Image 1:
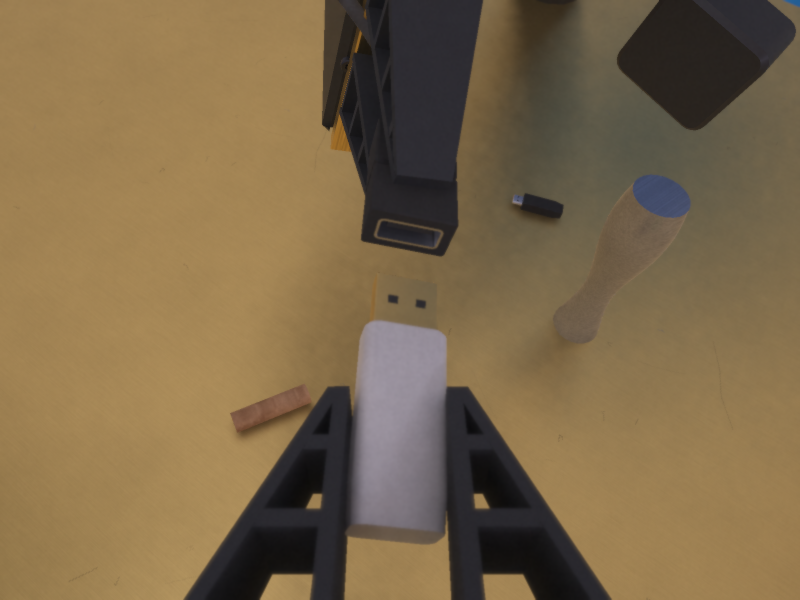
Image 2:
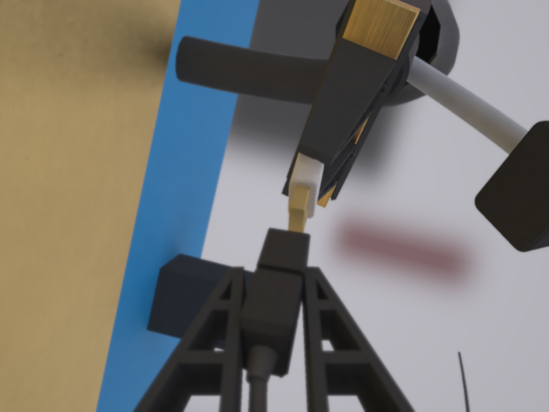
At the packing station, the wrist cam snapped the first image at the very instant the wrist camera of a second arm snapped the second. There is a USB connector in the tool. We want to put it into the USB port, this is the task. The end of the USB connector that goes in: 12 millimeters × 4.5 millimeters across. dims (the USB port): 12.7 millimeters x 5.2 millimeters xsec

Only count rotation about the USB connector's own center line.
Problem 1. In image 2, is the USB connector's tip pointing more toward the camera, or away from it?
Toward
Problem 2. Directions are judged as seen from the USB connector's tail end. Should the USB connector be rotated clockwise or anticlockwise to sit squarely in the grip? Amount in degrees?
14° anticlockwise
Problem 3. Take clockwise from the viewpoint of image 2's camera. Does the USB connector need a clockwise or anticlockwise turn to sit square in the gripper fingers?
Clockwise
